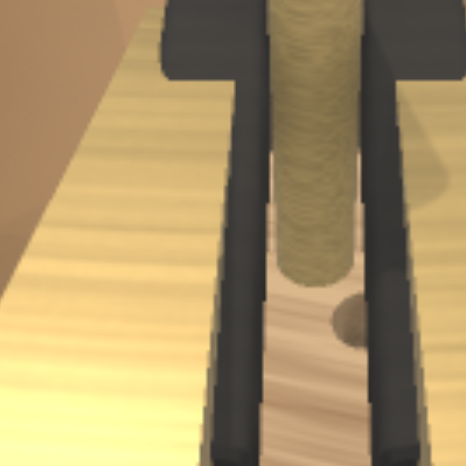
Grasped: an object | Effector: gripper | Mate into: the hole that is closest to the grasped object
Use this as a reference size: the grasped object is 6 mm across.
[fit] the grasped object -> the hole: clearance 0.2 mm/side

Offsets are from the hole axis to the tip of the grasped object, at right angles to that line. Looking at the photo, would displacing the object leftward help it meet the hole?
No
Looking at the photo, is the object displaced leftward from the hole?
Yes
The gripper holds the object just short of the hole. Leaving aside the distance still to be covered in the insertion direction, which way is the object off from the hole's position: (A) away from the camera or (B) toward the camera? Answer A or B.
B
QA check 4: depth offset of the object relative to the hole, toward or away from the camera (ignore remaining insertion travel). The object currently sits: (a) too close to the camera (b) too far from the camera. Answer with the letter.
a
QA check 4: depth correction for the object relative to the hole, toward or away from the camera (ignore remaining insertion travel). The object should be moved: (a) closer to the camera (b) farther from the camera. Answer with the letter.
b
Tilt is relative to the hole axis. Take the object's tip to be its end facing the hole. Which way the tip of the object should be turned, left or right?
It should be turned to the right.
